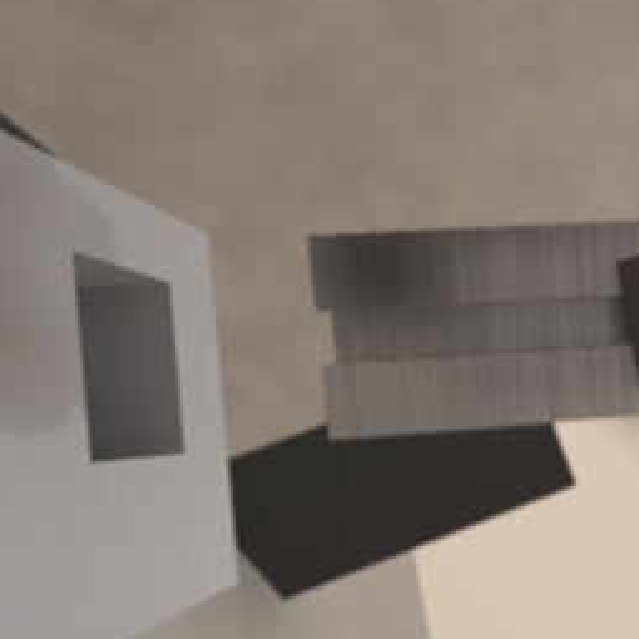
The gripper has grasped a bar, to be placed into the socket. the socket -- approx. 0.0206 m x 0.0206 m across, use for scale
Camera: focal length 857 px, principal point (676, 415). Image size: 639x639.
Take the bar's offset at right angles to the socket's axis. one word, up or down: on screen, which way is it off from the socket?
up

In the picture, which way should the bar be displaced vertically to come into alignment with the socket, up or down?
Down

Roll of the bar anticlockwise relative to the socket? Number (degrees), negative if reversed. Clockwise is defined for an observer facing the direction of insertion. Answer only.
6

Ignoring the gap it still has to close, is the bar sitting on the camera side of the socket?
Yes

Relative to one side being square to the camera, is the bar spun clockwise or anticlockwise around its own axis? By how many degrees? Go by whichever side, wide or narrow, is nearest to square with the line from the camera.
0°
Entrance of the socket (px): (134, 363)
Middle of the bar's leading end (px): (343, 337)
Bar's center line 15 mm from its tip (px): (482, 328)
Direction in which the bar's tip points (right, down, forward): [-0.99, 0.08, -0.13]
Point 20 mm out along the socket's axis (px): (327, 350)
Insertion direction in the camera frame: [-0.99, 0.08, -0.13]

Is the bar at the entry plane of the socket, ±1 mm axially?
No
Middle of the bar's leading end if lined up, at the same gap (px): (348, 348)
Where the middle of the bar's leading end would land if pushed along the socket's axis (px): (125, 351)
